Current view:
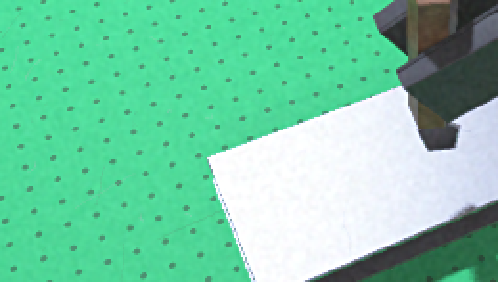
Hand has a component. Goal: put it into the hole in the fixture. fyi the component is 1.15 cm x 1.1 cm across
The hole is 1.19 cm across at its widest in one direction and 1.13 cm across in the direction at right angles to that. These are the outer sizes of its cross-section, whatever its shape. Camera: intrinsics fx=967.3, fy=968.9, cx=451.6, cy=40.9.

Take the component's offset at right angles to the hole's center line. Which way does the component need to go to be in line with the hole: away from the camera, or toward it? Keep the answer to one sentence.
It needs to go away from the camera.
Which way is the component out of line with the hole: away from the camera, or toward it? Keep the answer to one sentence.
It is out of line toward the camera.
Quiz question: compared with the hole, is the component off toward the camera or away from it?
Toward it
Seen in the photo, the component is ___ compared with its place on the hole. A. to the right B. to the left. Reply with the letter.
B
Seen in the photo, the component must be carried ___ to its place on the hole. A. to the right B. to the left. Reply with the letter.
A
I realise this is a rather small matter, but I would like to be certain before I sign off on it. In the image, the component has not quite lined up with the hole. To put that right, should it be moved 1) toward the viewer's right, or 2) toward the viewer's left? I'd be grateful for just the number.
1
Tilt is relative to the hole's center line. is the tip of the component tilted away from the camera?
yes
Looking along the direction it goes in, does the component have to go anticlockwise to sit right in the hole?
Yes
